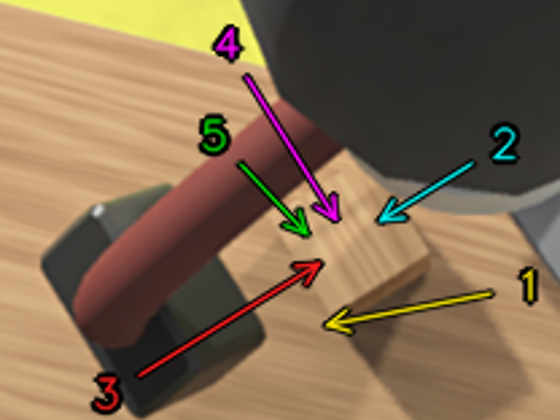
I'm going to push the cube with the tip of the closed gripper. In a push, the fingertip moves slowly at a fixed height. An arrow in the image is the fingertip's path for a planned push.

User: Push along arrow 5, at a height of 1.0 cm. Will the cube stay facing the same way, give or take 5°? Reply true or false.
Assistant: false
